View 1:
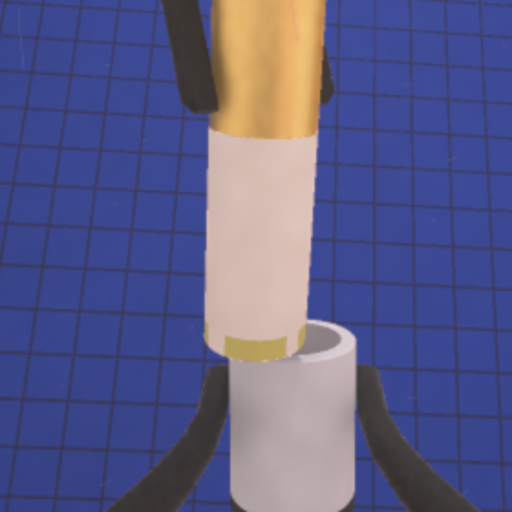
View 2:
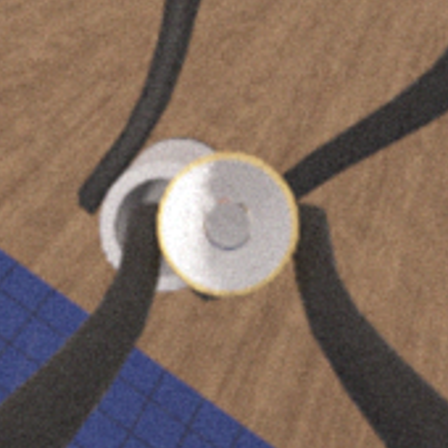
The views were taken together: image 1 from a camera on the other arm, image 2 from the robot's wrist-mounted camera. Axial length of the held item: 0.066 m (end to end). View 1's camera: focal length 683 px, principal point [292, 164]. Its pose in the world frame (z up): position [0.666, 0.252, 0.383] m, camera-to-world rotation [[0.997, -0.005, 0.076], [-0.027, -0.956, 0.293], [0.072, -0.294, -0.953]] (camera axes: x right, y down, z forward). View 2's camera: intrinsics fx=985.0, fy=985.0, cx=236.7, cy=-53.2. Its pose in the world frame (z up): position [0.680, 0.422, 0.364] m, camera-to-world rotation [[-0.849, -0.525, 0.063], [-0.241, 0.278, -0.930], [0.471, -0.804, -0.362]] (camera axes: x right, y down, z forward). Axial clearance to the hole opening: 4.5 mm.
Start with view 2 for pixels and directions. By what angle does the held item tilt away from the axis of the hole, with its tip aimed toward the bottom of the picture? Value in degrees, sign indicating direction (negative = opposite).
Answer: 9
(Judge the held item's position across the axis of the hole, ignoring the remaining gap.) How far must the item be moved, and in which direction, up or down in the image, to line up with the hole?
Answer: 6.4 mm down
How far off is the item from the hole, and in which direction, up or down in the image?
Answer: 6.4 mm up
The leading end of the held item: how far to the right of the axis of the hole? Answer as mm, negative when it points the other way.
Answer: 13.3
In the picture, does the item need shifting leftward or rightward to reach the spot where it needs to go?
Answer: It needs shifting leftward.
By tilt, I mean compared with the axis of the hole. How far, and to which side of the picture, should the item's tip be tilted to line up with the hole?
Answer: 3° to the right
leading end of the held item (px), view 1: [254, 337]
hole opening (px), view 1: [292, 337]
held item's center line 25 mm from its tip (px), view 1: [260, 206]
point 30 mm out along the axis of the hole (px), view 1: [292, 190]
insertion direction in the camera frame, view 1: [0.00, 1.00, 0.08]
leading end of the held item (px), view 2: [228, 200]
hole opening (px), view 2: [162, 227]
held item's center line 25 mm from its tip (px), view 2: [228, 207]
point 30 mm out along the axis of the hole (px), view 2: [140, 269]
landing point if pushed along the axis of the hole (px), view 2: [229, 195]
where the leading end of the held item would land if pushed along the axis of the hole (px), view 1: [254, 361]
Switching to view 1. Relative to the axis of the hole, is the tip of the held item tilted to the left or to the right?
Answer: left
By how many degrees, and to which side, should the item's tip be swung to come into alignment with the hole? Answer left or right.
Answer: 3 degrees, right
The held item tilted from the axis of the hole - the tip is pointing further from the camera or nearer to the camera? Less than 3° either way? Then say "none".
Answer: further
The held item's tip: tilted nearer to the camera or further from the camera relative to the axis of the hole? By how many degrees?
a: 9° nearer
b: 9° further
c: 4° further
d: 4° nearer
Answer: b
